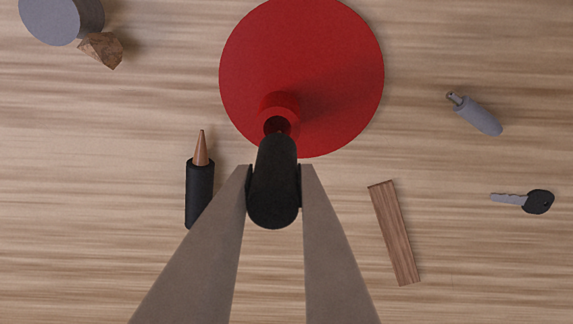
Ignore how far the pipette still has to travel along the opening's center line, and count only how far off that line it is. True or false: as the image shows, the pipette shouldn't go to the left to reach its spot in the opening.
False
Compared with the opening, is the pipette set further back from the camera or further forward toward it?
Further back
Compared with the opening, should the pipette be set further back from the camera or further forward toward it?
Further forward
